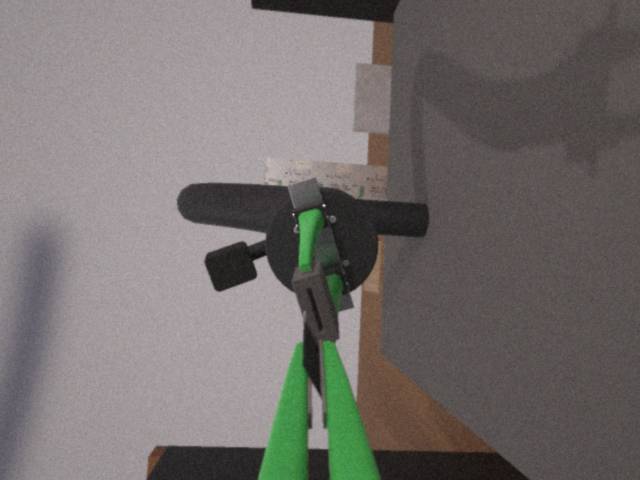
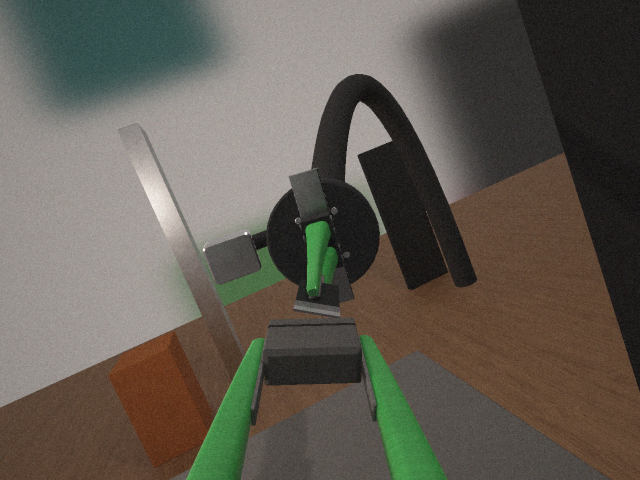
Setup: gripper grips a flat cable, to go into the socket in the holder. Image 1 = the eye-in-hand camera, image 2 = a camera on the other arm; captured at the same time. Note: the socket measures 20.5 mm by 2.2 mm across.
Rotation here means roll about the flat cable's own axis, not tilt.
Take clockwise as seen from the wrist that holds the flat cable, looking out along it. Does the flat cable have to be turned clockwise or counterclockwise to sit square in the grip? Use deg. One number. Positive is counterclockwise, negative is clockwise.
-26
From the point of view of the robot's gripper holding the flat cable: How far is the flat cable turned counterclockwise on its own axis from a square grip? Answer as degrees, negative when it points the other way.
26
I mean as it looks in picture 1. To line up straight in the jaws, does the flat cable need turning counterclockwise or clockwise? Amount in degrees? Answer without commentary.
clockwise, 26°
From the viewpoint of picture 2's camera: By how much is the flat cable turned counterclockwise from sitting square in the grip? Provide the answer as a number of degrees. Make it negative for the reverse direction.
-26
